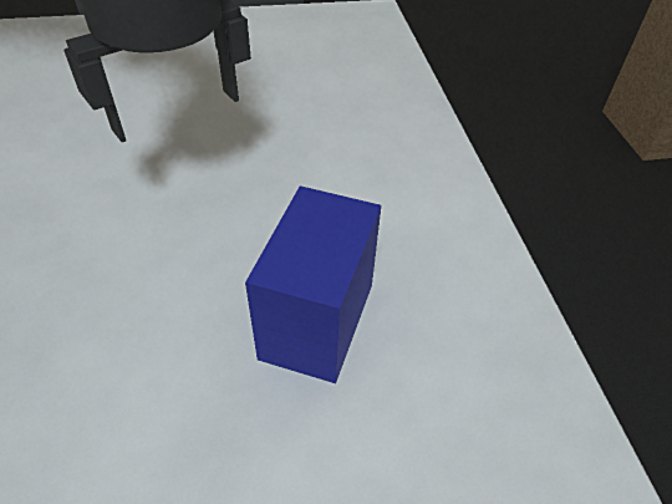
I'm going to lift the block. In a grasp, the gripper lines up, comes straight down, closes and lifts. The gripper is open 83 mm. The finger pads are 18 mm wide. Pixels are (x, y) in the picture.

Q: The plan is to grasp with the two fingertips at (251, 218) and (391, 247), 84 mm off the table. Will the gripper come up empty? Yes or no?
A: Yes
